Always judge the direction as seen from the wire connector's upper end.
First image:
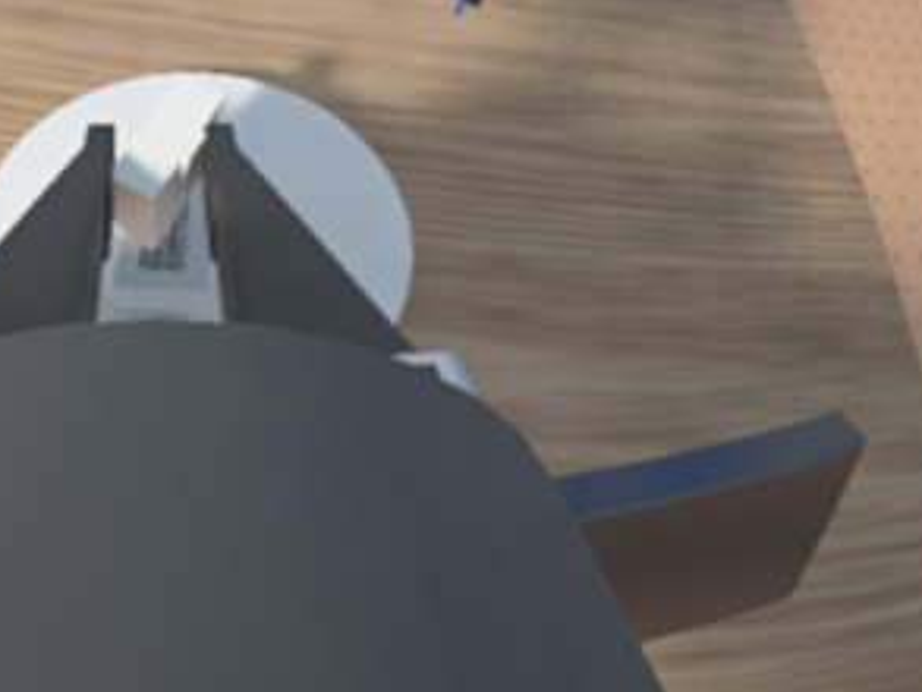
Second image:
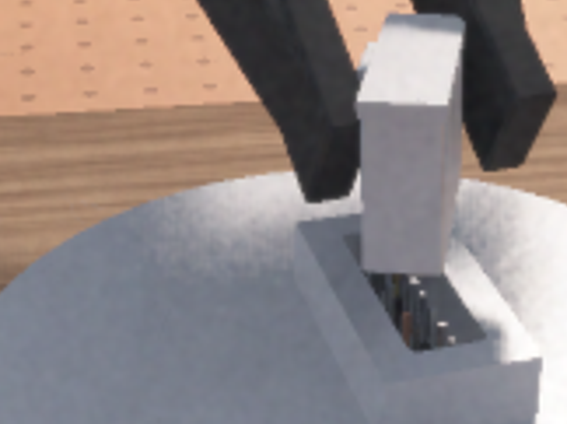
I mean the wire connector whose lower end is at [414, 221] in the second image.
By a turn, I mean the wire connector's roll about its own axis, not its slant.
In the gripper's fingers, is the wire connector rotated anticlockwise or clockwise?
clockwise
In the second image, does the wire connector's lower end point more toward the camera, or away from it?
away
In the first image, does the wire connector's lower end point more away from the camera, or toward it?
away
